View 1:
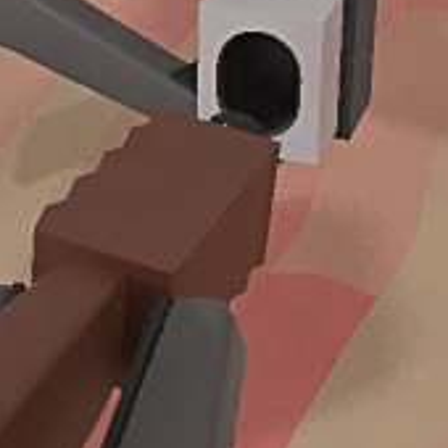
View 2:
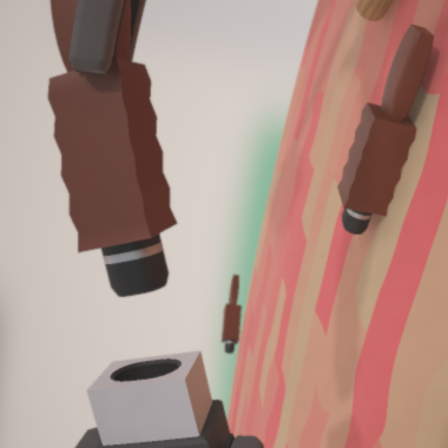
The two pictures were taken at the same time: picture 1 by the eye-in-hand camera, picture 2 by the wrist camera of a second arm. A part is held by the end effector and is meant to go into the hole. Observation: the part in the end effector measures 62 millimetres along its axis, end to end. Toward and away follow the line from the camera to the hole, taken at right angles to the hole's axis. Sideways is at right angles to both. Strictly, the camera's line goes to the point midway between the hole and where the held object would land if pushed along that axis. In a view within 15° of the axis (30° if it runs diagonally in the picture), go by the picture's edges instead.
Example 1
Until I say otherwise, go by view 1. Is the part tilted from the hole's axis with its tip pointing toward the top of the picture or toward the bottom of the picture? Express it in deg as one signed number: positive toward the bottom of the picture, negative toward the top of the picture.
3.2
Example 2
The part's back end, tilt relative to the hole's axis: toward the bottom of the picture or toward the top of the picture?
up
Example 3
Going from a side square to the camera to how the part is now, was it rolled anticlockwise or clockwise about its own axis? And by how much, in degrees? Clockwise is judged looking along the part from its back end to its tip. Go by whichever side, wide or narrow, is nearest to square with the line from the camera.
anticlockwise, 29.5 degrees
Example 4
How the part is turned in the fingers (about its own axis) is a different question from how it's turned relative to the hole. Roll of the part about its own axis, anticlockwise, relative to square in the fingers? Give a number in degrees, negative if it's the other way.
-15.4
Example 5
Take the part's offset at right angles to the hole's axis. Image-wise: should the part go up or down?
Up
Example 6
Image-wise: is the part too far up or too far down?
Too far down
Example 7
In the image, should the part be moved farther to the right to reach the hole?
No
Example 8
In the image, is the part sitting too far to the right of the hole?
Yes
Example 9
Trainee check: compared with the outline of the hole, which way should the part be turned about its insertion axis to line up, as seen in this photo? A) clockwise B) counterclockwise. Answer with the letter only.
B
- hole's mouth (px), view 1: [258, 85]
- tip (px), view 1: [238, 152]
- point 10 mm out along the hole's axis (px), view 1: [231, 120]
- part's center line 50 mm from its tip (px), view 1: [26, 402]
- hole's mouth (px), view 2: [145, 369]
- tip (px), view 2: [142, 290]
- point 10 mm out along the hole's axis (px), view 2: [132, 312]
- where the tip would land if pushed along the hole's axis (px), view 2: [158, 365]
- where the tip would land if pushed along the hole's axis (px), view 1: [272, 103]
